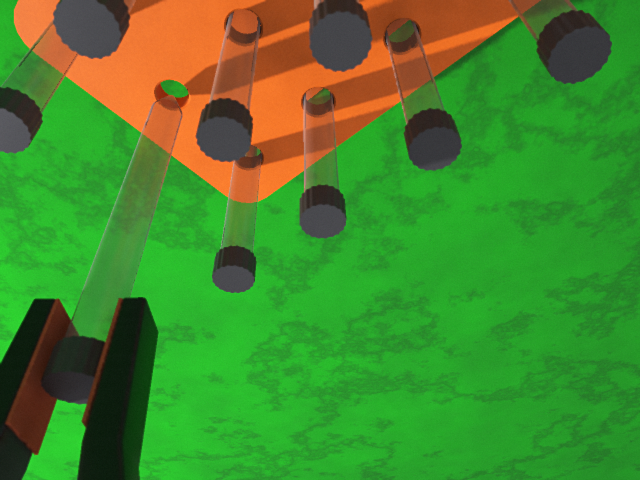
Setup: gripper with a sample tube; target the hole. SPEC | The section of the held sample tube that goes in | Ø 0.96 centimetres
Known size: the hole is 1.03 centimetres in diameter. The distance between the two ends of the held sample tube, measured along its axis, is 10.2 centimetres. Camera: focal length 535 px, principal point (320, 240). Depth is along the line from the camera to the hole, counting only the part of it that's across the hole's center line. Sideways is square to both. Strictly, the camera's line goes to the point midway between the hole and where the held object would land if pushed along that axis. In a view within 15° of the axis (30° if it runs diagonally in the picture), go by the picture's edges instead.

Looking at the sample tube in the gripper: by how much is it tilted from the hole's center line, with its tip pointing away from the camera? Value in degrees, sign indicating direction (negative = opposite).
0
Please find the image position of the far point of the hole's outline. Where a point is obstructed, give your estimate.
(168, 108)
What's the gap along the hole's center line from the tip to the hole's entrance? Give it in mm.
2.0 mm
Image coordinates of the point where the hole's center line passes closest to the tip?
(171, 98)
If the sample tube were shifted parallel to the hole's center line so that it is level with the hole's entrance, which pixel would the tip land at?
(172, 95)
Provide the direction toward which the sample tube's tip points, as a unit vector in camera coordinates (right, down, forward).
[-0.02, -0.71, 0.70]
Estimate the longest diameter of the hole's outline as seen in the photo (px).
34 px
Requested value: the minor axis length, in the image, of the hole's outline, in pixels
27 px
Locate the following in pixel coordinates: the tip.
(171, 98)
